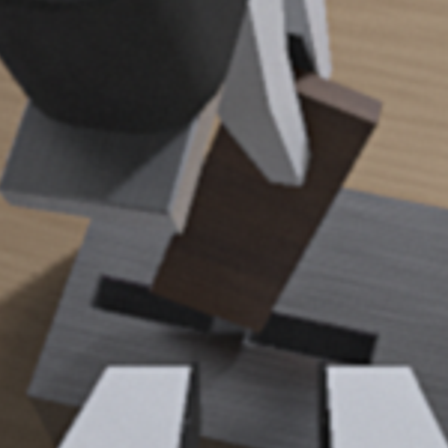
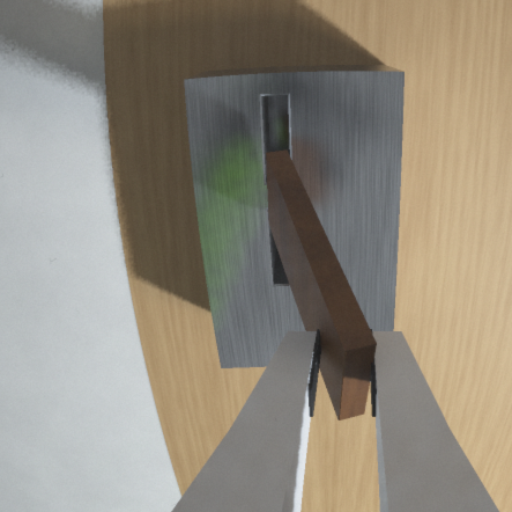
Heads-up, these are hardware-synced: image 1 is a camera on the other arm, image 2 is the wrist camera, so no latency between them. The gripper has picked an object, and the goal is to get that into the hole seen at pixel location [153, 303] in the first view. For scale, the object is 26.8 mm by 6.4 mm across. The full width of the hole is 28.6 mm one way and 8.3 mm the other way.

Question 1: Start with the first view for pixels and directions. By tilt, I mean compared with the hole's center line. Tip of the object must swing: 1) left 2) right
2
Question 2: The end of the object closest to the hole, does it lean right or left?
It leans left.
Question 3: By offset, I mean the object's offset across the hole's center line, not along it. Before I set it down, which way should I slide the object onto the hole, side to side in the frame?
Left
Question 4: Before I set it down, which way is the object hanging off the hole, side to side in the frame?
Right
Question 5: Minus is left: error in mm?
12.1 mm
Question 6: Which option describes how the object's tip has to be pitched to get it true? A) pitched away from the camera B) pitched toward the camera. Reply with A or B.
A
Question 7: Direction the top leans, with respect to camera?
Away from the camera.
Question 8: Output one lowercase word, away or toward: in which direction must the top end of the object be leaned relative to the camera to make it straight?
toward
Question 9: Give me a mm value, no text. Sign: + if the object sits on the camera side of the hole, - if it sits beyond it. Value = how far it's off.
6.4
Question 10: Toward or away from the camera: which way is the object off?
Toward the camera
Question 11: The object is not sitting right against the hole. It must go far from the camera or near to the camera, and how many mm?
Far from the camera, by 6.4 mm.
